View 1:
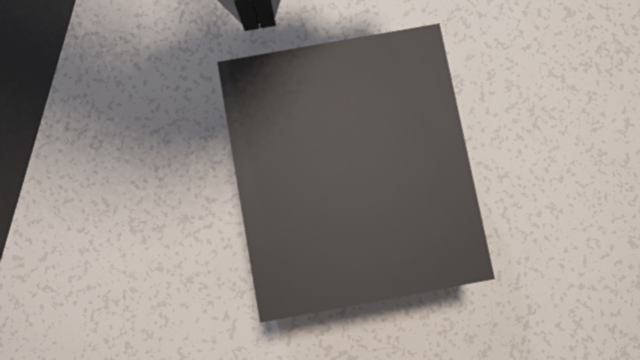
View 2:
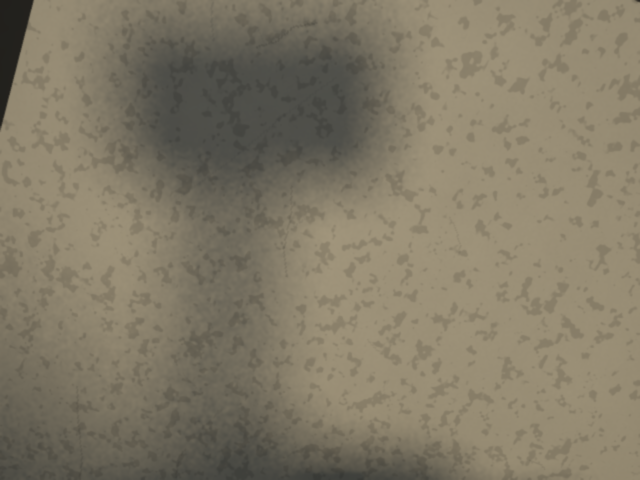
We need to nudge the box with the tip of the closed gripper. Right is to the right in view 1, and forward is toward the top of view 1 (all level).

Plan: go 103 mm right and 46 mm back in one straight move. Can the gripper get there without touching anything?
No
